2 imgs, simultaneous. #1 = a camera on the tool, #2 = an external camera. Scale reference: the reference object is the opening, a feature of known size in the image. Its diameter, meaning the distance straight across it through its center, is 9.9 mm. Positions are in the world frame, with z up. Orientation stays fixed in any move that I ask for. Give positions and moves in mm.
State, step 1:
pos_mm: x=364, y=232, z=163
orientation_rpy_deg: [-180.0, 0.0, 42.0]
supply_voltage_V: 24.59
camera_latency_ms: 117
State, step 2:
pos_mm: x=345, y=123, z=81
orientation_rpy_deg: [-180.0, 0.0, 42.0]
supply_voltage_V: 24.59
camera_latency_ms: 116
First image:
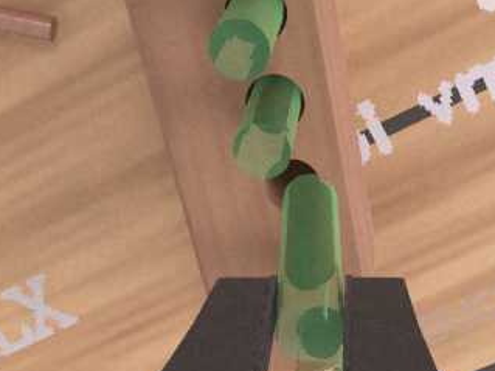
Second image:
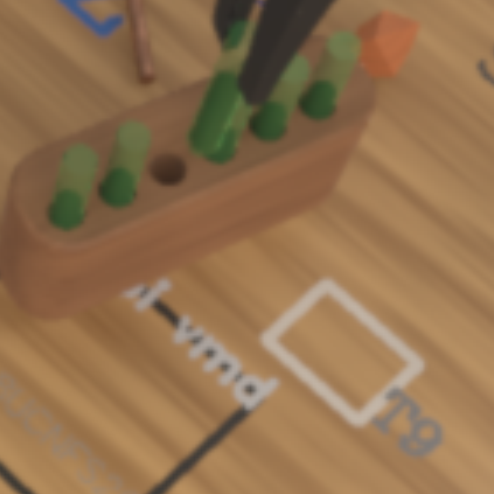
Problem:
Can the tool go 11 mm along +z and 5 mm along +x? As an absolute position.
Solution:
x=350, y=123, z=92

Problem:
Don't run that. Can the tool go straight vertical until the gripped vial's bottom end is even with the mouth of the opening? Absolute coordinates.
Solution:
x=345, y=123, z=66
